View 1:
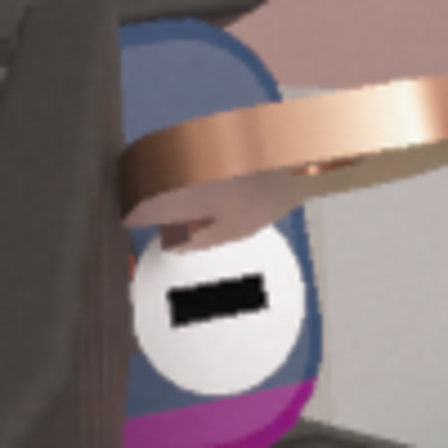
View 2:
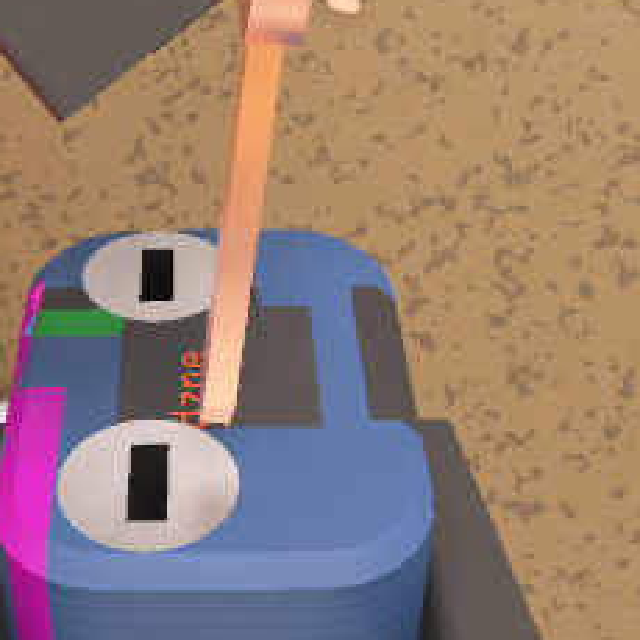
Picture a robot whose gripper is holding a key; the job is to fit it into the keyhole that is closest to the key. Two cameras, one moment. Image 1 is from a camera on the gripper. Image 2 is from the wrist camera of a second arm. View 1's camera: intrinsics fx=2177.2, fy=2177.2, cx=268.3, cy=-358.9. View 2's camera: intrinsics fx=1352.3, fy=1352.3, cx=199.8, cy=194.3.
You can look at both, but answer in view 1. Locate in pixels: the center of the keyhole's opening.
[217, 299]
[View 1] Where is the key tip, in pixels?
[194, 237]
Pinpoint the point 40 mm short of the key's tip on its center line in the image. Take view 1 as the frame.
[304, 149]
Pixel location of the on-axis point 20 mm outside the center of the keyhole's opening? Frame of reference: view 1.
[309, 300]
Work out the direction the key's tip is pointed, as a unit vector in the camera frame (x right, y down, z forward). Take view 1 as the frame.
[-0.18, 0.37, 0.91]
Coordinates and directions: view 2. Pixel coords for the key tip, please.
[213, 414]
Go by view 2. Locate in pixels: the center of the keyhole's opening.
[148, 482]
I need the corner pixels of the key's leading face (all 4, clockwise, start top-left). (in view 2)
[199, 404], [228, 406], [228, 424], [199, 421]
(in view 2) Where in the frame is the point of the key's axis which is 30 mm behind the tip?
[266, 4]
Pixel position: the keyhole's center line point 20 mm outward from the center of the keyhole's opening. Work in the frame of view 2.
[137, 250]
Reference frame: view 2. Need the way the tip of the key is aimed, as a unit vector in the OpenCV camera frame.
[-0.10, 0.89, 0.45]
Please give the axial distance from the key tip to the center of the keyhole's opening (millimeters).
4.3 mm
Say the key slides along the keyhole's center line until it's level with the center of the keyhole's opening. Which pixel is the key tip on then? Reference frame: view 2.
[214, 459]
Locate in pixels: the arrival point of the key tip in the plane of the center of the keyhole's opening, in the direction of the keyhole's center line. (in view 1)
[177, 238]
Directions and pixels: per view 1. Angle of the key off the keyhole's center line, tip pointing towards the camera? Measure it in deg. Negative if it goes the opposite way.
-8
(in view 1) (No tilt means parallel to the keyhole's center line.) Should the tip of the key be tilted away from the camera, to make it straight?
No
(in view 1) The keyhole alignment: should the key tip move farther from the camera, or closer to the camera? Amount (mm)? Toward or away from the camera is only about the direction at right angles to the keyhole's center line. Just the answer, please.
Farther, 2.9 mm
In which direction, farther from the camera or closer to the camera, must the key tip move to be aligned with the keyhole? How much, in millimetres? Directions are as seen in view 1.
Farther, 2.9 mm
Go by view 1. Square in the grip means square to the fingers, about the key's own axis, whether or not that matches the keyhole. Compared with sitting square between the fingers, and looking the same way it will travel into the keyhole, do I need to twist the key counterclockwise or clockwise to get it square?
clockwise
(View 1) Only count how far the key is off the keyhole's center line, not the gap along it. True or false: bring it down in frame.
True
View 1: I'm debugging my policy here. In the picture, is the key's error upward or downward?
Upward
